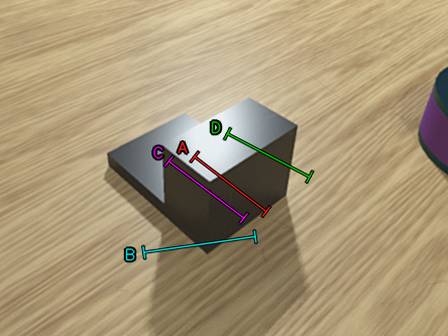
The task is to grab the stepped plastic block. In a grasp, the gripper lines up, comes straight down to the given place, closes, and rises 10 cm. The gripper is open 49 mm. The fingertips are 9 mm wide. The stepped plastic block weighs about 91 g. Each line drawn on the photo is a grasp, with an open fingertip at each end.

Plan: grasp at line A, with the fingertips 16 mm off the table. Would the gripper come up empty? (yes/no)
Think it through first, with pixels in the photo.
Open fingertips: [194, 156] and [266, 211]
Way in: clear.
The fingers overlap it by 29 mm from their tips.
Width at the pads: 29 mm
Once gripped, the pads press on it head-on.
Weight: about 91 g
Center of mass: [214, 168], 10 mm horizontally from the middle of where it's gripped
The pads can hold that.
Answer: no
